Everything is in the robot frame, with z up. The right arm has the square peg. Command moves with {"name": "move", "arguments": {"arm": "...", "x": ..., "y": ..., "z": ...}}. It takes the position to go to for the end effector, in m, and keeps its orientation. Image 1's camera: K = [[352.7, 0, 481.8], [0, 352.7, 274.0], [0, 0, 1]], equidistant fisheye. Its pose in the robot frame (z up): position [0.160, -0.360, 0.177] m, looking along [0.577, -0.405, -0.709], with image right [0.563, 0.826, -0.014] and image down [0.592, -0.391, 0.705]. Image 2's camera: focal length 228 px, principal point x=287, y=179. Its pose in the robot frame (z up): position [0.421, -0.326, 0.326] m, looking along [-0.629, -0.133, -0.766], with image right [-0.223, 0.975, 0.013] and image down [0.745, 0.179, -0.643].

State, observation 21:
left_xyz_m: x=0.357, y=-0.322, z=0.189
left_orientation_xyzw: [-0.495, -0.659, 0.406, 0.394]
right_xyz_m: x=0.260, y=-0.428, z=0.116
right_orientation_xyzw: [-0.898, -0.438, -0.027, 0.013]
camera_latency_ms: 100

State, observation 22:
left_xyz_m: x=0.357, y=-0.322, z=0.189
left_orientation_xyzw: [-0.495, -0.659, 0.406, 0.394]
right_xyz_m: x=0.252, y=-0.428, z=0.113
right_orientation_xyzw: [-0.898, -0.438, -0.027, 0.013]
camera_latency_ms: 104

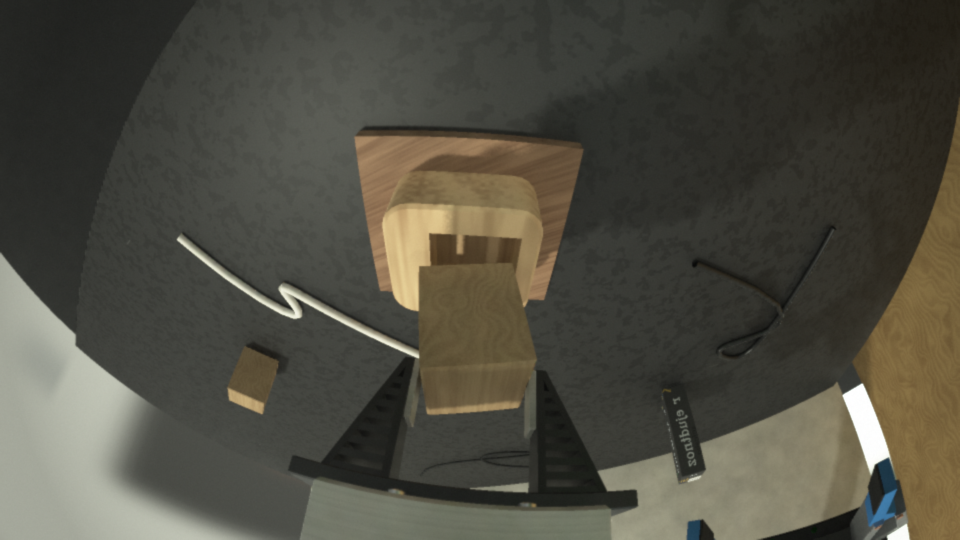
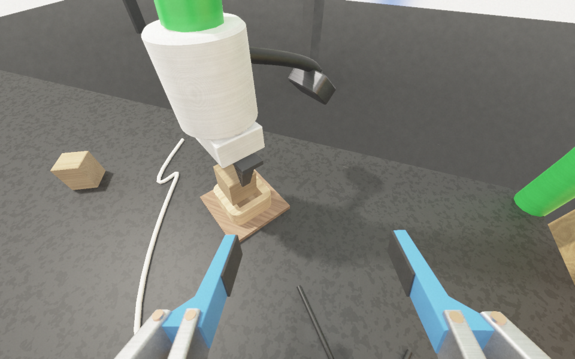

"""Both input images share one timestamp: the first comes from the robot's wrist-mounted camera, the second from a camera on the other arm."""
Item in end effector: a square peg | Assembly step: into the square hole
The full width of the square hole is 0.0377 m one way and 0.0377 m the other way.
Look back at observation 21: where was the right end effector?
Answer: x=0.260, y=-0.428, z=0.116
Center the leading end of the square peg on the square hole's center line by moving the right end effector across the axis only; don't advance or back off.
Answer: {"name": "move", "arguments": {"arm": "right", "x": 0.248, "y": -0.421, "z": 0.113}}
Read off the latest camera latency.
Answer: 104 ms
